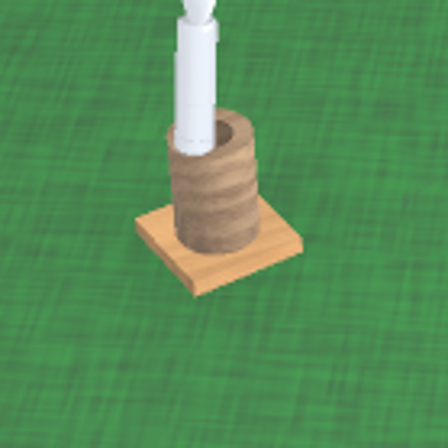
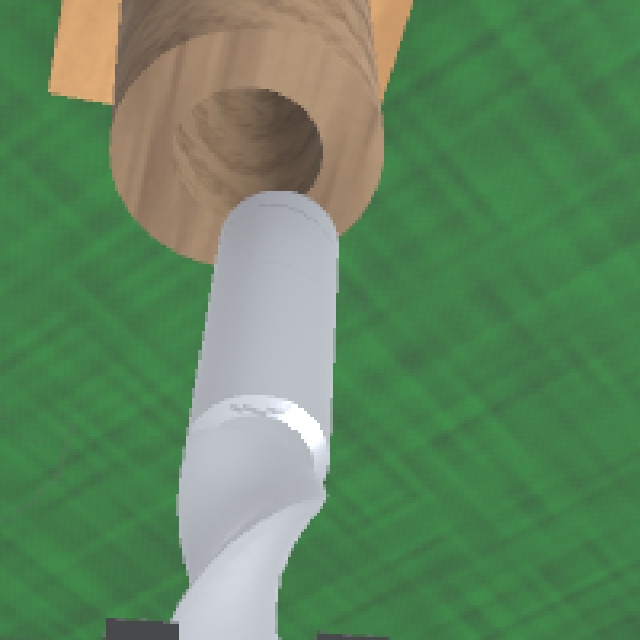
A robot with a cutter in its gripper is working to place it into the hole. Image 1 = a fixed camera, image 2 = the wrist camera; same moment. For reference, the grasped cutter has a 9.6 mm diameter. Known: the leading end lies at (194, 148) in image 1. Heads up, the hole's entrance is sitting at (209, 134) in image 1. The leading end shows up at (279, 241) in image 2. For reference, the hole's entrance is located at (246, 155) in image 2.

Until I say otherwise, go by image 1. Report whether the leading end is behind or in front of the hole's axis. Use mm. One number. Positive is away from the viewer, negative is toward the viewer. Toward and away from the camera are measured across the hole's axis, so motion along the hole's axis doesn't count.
-7

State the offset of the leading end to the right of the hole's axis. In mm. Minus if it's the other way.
-4

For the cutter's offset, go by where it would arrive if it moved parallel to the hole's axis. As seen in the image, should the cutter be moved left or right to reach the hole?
Right

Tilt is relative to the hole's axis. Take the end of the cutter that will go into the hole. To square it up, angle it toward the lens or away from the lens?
Away from the lens

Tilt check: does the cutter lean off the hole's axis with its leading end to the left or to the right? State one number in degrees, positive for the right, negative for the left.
-5.7

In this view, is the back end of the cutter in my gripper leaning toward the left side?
No
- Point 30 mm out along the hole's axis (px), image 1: (201, 32)
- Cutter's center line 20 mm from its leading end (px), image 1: (195, 73)
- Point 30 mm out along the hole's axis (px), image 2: (250, 406)
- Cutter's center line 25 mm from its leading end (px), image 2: (263, 395)
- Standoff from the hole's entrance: 1 mm
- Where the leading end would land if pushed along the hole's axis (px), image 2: (279, 235)
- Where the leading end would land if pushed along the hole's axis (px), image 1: (194, 151)

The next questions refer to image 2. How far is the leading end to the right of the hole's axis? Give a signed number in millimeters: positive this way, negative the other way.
2
